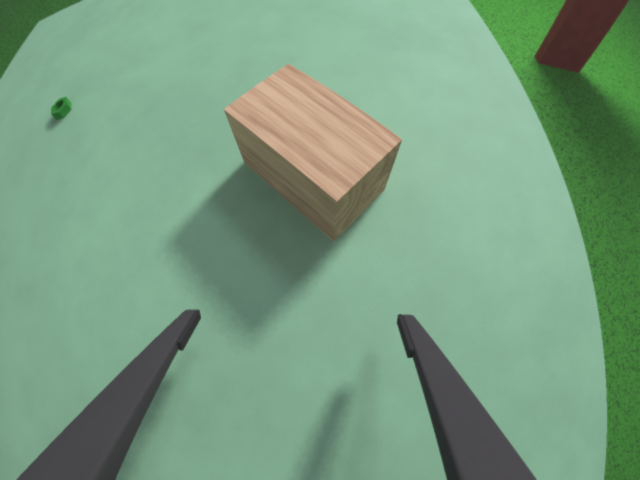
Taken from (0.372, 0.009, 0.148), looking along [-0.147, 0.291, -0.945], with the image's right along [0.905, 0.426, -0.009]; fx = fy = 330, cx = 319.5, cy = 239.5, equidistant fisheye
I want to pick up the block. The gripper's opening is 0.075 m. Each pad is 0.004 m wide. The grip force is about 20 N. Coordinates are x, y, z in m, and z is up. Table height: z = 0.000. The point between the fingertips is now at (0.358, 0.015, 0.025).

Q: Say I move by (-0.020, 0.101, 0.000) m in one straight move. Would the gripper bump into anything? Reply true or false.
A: true

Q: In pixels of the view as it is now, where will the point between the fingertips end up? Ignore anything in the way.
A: (353, 105)

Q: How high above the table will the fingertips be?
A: 0.025 m
